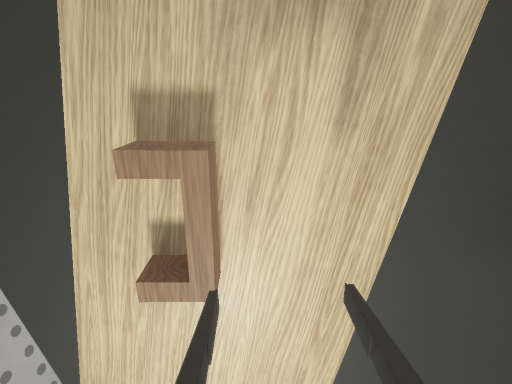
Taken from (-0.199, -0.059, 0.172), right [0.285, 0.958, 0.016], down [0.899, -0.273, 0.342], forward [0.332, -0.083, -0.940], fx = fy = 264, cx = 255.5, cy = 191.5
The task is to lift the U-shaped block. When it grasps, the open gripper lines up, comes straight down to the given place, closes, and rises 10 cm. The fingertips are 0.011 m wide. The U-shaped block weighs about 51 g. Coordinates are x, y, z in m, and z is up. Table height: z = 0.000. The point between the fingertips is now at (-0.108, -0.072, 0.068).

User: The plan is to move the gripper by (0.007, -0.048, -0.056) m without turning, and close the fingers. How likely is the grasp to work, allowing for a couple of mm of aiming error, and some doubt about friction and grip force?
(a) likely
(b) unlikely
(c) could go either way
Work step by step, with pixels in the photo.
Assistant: Open fingertips: (166, 264) and (252, 260)
Their height above the table: 0.012 m
Way in: a finger hits the U-shaped block at (157, 281).
Answer: b
